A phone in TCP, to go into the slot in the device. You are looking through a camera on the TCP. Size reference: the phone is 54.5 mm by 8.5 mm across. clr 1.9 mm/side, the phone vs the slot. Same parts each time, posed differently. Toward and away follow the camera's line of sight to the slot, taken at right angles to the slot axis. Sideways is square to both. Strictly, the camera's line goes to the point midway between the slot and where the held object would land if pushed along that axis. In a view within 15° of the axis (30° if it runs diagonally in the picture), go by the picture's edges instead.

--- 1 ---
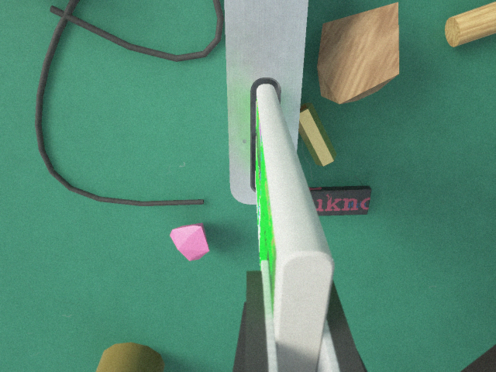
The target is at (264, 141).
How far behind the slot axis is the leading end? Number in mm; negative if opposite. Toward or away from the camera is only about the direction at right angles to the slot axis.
0.0
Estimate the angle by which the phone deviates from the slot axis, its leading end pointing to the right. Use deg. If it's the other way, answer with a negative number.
0
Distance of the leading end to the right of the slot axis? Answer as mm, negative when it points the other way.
0.0
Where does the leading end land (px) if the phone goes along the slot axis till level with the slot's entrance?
(264, 141)
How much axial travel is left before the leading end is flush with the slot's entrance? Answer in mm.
0.1 mm

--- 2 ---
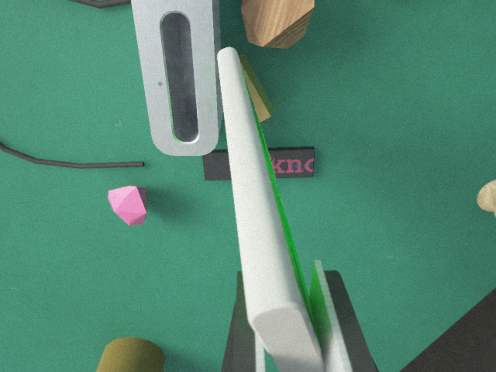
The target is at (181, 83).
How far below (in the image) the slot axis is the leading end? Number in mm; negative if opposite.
8.3
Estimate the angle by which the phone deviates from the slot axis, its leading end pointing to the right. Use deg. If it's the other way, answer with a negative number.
-6
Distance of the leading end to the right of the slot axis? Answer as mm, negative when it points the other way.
29.4
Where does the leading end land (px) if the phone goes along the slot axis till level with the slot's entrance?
(244, 101)
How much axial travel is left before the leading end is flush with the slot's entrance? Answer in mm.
8.2 mm

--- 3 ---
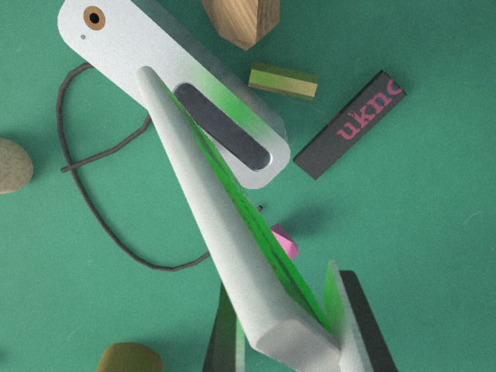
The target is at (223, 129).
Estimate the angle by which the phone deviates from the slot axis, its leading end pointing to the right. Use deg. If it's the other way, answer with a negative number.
-27
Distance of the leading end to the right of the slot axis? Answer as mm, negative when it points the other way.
-20.2
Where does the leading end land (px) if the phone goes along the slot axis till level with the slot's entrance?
(186, 110)
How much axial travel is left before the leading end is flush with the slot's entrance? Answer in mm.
13.5 mm

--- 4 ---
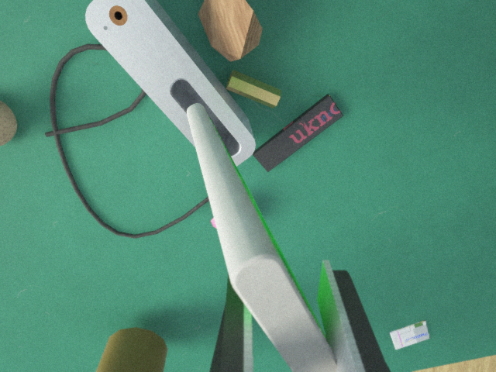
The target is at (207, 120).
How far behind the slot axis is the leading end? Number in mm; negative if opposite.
0.8
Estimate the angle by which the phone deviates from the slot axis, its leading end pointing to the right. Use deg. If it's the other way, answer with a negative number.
-8
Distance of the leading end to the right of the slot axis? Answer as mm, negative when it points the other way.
7.5
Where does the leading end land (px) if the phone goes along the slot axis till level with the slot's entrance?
(219, 122)
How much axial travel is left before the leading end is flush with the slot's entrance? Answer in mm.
52.6 mm

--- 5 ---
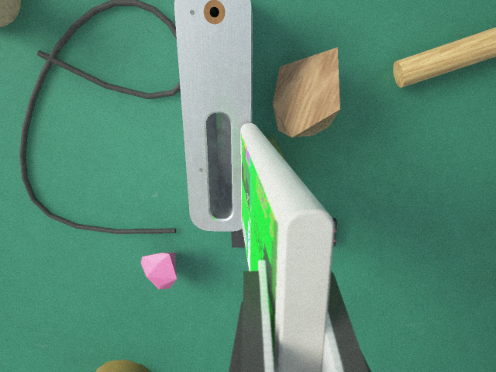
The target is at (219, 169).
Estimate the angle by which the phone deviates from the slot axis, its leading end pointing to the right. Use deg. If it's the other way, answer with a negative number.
-5
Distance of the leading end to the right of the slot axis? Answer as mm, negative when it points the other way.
15.7
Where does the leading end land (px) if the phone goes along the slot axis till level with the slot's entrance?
(249, 174)
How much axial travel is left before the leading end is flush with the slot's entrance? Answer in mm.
4.7 mm

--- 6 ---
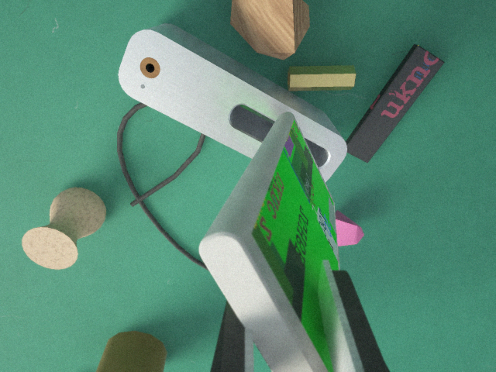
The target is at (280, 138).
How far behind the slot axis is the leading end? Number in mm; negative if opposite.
10.6
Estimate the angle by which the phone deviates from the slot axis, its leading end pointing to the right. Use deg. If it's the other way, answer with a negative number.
9
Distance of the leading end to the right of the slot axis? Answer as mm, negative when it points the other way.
8.5
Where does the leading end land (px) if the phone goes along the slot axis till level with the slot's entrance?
(302, 150)
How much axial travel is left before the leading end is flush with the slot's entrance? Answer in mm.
15.5 mm

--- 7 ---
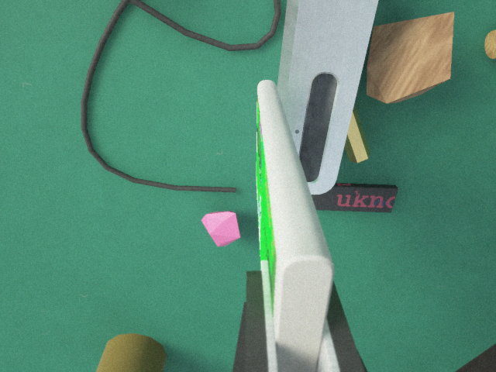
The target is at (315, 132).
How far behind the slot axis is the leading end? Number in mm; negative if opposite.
-10.9
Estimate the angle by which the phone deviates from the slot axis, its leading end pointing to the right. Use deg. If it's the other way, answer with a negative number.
1
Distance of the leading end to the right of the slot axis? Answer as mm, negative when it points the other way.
-24.1
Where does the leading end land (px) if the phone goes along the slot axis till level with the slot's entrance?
(264, 130)
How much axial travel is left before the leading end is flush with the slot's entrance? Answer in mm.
10.0 mm

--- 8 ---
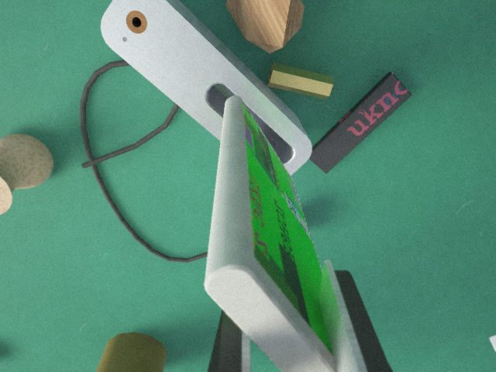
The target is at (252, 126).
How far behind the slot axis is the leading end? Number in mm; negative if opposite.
3.9
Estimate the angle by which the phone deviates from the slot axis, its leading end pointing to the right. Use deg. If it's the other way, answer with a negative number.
0
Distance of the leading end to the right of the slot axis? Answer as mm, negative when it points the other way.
2.9
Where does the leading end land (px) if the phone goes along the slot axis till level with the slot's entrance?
(258, 132)
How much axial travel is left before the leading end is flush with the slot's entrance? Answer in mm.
17.7 mm
